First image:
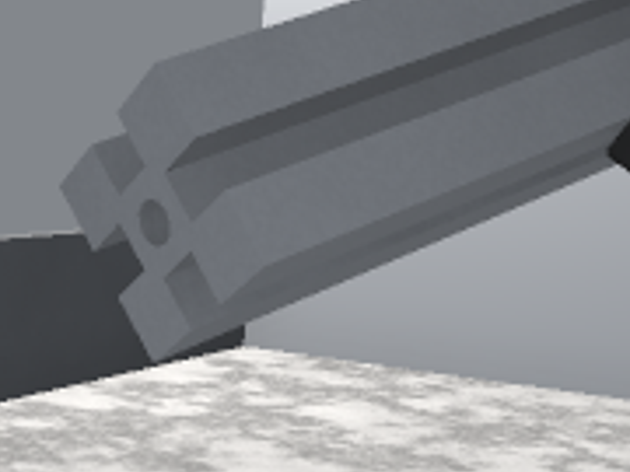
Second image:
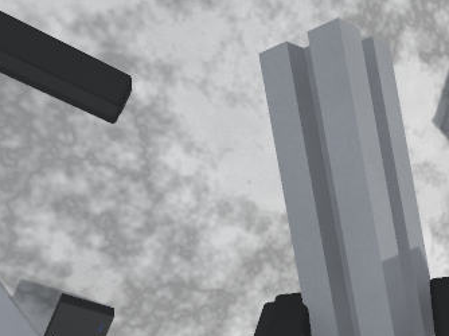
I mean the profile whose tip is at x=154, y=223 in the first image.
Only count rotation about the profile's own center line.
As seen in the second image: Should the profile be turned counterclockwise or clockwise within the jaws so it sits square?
Clockwise

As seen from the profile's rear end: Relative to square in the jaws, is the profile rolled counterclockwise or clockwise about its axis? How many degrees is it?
Counterclockwise, 28 degrees

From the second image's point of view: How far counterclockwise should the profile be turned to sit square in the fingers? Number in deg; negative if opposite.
-28

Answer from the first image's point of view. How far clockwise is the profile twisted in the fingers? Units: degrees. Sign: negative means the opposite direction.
28
